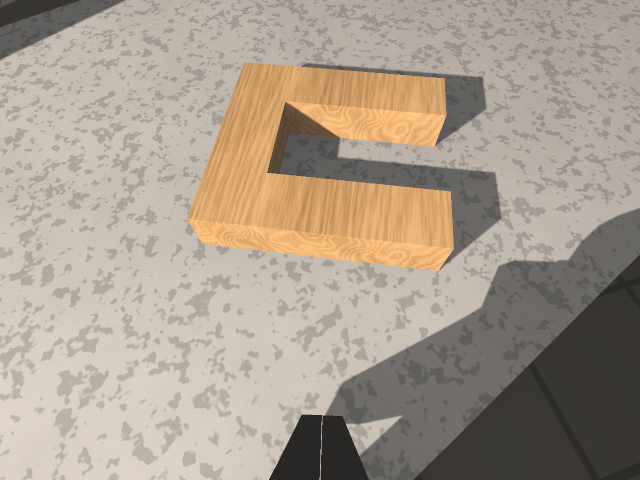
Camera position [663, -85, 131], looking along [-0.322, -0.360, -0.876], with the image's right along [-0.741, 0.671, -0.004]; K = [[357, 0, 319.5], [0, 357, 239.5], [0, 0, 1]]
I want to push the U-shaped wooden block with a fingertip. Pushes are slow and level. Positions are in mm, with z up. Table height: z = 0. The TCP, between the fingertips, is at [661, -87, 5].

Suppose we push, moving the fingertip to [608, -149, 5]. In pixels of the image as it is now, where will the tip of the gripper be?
[316, 208]

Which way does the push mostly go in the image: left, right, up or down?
up

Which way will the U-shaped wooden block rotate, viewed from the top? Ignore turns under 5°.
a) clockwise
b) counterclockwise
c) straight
c
